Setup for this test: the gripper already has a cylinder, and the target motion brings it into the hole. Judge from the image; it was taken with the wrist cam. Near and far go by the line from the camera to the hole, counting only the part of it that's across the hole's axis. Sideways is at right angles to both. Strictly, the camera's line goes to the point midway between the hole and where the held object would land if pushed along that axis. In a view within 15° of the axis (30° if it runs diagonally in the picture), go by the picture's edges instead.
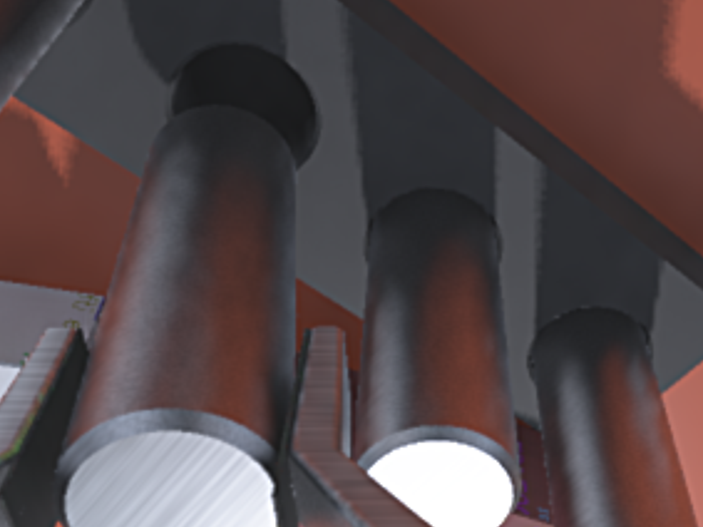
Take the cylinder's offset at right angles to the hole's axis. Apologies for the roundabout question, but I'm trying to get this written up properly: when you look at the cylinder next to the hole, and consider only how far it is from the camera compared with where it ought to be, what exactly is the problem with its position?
It's too far from the camera
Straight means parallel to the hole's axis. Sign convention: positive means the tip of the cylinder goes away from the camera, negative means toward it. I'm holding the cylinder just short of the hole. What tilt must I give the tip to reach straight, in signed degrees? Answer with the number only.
-5
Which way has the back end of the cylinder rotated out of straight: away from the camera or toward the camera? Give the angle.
Toward the camera, 5°
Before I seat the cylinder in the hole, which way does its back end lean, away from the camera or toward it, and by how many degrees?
Toward the camera, by 5 degrees.
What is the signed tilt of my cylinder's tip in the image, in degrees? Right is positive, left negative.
-4°
